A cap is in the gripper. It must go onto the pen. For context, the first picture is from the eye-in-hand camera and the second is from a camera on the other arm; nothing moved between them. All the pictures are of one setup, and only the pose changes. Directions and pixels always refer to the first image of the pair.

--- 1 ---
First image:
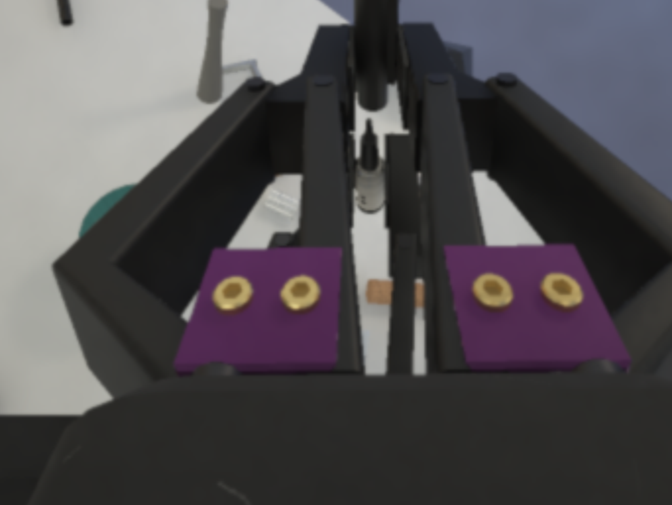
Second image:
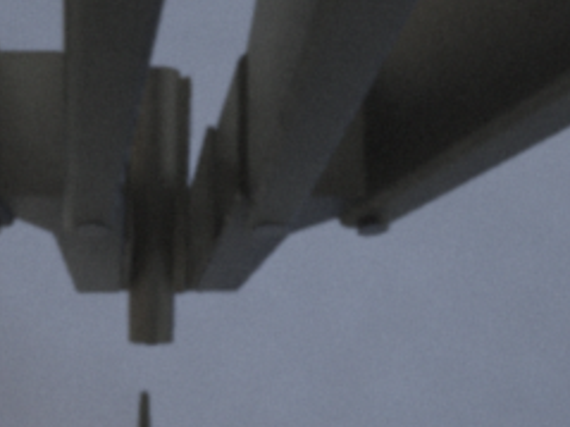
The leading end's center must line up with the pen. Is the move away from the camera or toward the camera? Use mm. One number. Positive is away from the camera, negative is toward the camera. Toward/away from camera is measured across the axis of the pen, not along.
+0.7
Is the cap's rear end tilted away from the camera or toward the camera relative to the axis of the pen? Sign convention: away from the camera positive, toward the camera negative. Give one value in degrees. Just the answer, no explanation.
0
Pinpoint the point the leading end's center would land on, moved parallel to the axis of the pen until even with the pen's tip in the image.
(372, 122)

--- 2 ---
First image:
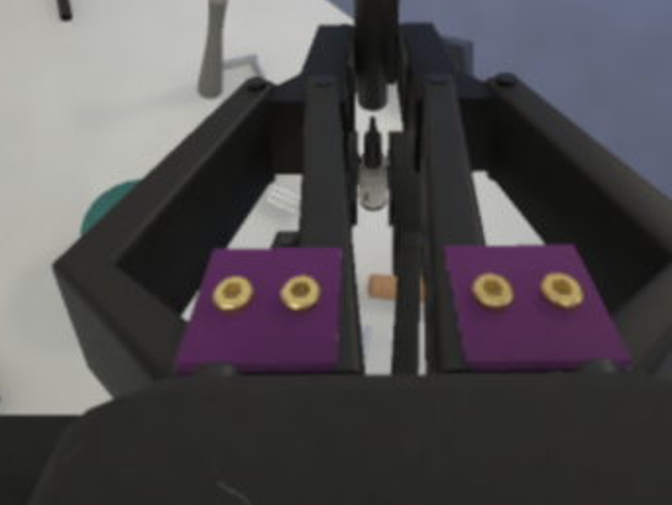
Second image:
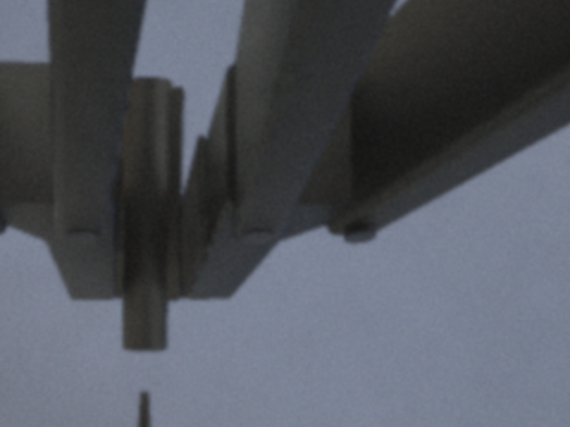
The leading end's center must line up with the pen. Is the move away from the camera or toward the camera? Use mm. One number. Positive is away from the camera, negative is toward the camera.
0.0
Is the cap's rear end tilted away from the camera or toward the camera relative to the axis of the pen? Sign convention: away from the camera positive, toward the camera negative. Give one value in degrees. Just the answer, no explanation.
0
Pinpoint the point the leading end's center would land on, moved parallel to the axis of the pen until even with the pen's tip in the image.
(372, 118)

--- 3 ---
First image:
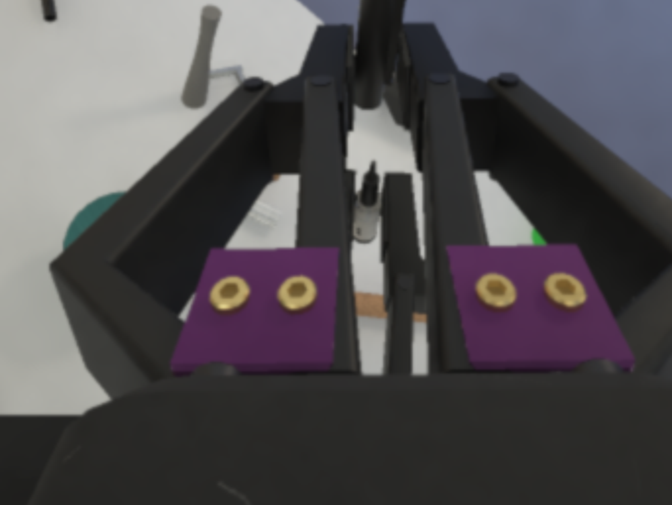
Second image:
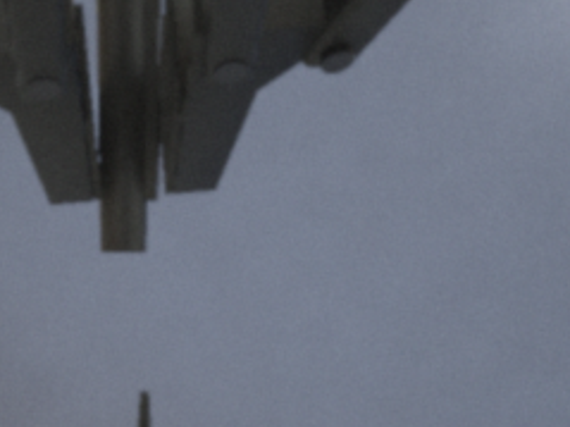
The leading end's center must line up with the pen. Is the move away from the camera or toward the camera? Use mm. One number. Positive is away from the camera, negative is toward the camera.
-4.6
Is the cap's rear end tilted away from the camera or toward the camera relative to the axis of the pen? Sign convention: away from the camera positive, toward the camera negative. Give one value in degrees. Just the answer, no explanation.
-1
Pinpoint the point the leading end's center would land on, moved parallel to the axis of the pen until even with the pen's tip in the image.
(361, 150)

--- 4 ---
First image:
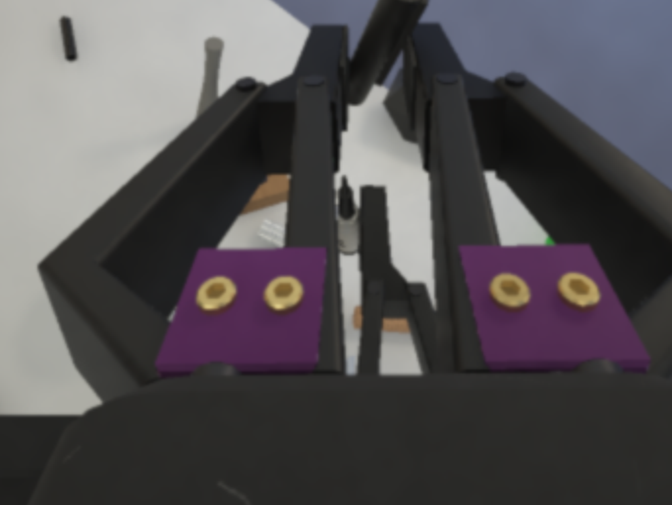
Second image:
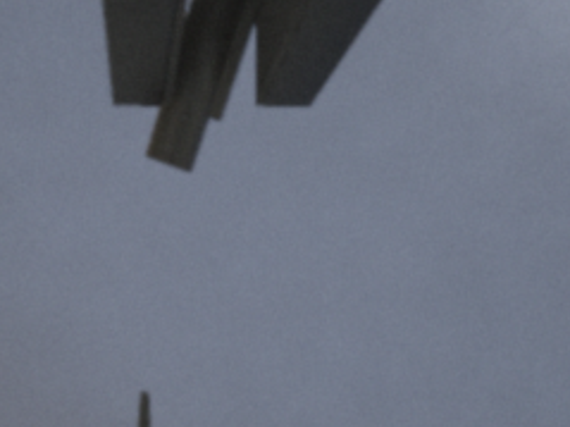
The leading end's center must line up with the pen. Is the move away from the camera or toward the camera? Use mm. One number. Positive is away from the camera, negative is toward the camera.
-1.1
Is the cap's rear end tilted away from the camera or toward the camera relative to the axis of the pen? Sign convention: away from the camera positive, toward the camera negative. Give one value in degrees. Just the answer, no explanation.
-10
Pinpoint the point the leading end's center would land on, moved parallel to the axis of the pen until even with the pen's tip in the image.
(355, 174)

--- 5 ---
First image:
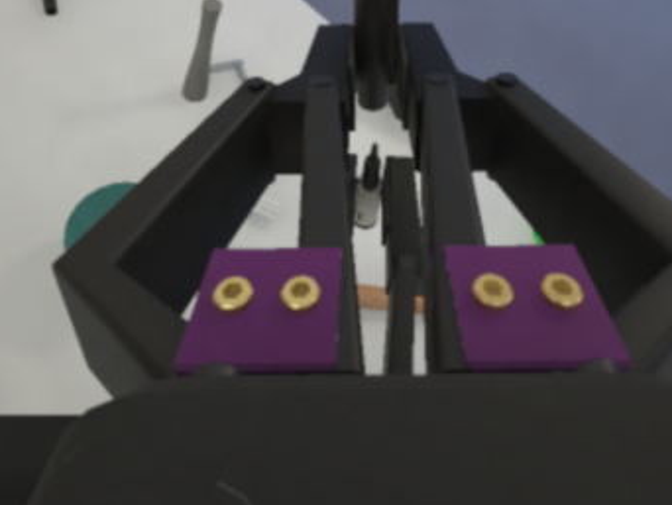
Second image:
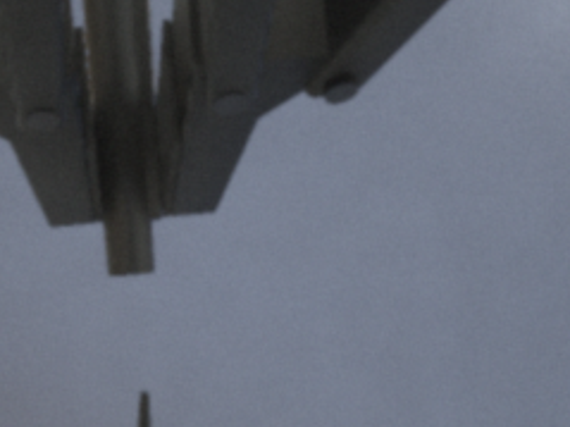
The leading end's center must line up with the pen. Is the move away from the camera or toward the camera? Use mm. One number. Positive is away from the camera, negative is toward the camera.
+0.5
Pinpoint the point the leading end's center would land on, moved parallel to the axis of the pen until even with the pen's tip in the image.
(367, 145)

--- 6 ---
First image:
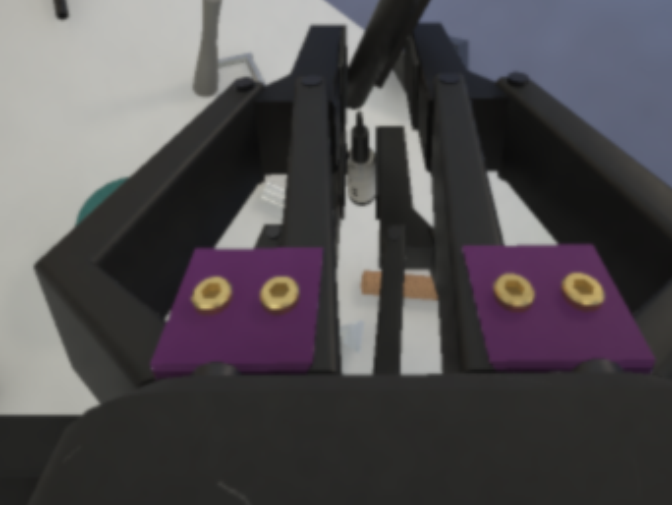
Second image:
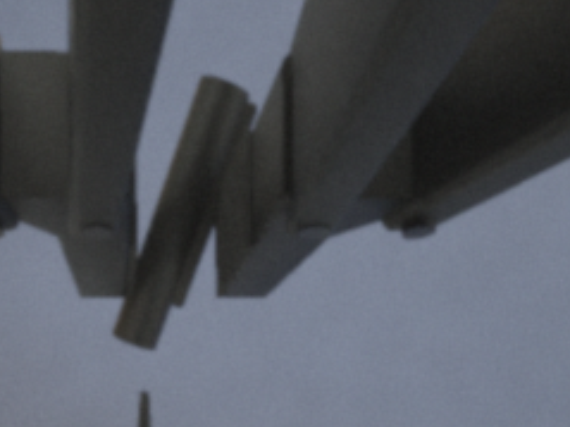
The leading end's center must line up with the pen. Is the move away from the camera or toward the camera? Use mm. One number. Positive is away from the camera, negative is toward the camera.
+2.6
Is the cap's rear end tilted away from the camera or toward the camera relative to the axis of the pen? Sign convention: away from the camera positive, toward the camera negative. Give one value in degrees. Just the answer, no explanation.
-1
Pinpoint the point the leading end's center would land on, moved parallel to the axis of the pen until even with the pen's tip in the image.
(351, 119)
